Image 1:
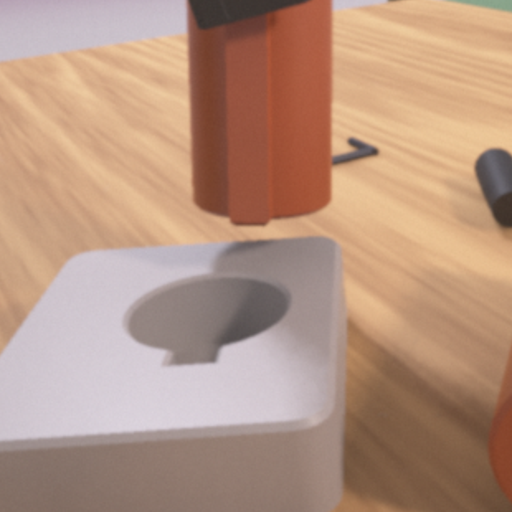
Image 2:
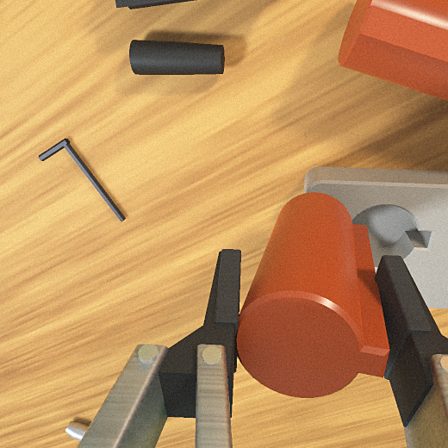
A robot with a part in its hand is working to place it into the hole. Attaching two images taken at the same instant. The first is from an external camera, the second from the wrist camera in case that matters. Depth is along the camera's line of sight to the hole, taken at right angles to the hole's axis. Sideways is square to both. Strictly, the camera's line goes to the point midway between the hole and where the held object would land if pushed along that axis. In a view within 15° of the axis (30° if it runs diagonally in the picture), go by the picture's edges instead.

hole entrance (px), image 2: (381, 238)
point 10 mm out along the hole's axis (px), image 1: (202, 266)

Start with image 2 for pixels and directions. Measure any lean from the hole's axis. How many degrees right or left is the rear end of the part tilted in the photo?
5° left.

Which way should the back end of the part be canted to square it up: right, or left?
It should be canted right.
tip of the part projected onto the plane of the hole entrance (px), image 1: (267, 243)
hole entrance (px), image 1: (208, 308)
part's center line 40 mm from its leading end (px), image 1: (260, 41)

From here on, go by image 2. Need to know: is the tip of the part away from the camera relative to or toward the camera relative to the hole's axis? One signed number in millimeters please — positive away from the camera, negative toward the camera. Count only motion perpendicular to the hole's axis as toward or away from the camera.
-21.5

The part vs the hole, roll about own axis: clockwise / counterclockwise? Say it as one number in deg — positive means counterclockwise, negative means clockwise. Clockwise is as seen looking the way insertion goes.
-2
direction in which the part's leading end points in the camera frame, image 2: [0.22, -0.36, 0.90]
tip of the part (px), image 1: (262, 203)
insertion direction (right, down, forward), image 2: [0.11, -0.45, 0.89]
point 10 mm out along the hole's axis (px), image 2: (386, 248)
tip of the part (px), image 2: (314, 227)
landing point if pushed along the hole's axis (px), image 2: (312, 216)
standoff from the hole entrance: 10.9 mm

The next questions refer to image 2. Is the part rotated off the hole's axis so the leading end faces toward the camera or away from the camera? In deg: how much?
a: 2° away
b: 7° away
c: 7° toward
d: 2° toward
b

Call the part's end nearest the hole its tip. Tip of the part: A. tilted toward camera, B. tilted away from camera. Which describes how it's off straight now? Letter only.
B
